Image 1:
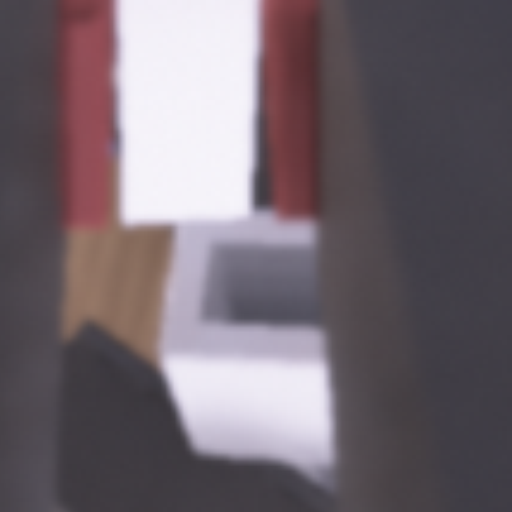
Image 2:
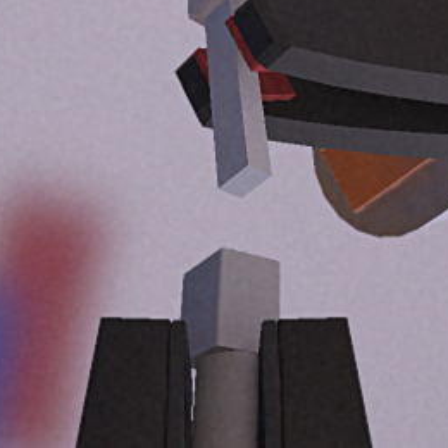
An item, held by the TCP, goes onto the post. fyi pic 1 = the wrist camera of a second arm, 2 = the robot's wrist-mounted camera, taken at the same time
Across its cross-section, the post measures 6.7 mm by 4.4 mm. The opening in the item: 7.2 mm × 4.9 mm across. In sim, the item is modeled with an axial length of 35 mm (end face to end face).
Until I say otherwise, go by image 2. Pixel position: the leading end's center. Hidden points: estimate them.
[230, 267]

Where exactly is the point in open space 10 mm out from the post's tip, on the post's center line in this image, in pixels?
[251, 241]

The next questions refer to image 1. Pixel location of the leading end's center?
[264, 284]

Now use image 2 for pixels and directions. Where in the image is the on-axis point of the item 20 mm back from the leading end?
[225, 409]

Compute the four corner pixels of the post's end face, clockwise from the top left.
[217, 188], [248, 165], [272, 175], [241, 198]

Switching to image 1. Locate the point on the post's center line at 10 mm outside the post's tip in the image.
[185, 271]

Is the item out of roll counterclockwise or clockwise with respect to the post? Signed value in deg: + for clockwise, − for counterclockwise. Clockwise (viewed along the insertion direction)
-10

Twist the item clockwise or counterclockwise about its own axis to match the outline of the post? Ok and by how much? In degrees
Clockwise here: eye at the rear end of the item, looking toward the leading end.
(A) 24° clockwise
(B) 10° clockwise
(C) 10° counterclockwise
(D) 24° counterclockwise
B

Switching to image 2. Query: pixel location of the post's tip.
[244, 182]

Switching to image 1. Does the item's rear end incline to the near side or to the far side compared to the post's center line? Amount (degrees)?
Far side, 1°

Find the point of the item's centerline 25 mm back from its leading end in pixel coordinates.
[314, 462]

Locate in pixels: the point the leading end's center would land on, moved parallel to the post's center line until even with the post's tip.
[269, 179]

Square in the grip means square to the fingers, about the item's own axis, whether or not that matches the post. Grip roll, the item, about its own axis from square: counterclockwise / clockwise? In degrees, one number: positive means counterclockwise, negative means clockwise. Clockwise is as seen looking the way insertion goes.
-29

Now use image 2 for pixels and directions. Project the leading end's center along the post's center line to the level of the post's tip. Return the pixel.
[224, 198]

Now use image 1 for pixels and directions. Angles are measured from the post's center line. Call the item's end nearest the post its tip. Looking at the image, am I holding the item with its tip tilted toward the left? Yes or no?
Yes

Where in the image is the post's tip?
[185, 180]
